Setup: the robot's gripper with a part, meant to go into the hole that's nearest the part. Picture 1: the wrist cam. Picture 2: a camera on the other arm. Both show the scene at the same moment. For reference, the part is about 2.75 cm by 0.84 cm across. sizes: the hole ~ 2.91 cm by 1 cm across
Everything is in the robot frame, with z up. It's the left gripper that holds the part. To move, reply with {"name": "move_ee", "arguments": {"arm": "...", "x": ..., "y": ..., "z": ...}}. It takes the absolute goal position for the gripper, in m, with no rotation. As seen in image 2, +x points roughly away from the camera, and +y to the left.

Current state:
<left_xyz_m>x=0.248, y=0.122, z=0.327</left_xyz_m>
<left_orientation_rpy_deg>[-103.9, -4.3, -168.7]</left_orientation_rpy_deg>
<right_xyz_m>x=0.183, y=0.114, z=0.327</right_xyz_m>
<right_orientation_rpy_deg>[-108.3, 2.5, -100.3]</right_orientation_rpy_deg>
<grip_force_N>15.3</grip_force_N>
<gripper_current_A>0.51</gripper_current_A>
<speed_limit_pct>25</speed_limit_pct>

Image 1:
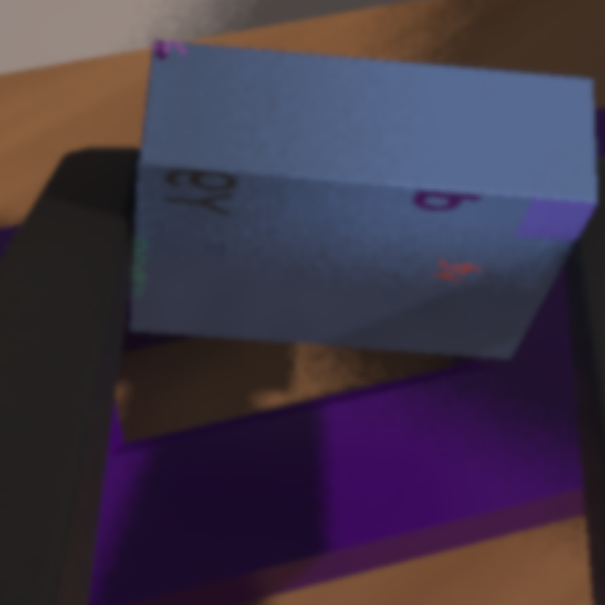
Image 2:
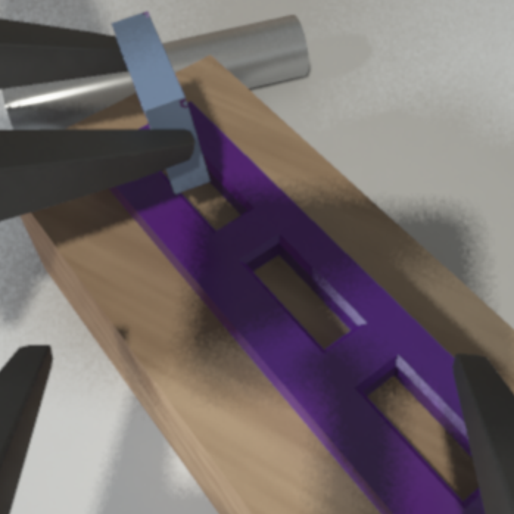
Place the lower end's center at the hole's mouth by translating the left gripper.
{"name": "move_ee", "arguments": {"arm": "left", "x": 0.251, "y": 0.118, "z": 0.309}}
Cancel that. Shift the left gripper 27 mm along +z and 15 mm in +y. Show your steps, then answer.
Now at x=0.248, y=0.122, z=0.327
Move by x=0.000, y=0.015, z=0.027
x: 0.248 + 0.000 = 0.248
y: 0.122 + 0.015 = 0.137
z: 0.327 + 0.027 = 0.354
=> {"name": "move_ee", "arguments": {"arm": "left", "x": 0.248, "y": 0.137, "z": 0.354}}
